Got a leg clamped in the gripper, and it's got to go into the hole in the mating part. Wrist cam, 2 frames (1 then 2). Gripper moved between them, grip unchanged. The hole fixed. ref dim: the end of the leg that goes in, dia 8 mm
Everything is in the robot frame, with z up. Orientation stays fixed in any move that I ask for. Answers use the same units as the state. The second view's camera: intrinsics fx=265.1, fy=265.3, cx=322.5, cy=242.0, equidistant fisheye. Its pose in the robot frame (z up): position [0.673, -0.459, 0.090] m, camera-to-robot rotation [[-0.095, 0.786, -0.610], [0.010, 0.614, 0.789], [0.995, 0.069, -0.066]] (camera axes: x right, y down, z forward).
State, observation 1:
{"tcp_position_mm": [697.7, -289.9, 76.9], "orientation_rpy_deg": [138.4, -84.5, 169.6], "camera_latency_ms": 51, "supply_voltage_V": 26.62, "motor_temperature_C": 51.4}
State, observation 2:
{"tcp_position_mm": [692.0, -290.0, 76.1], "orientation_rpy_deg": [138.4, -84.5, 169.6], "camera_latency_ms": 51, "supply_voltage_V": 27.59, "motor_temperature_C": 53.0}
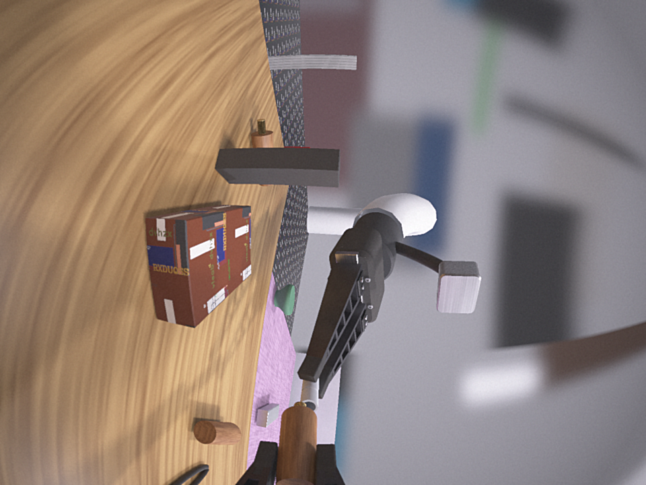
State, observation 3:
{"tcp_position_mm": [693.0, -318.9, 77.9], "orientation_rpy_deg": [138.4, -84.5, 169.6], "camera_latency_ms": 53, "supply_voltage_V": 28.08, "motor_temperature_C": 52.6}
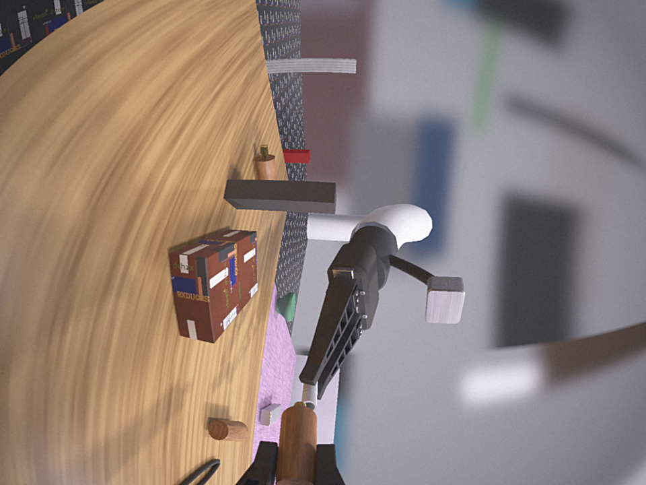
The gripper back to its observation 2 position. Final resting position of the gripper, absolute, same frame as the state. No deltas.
[692.0, -290.0, 76.1]
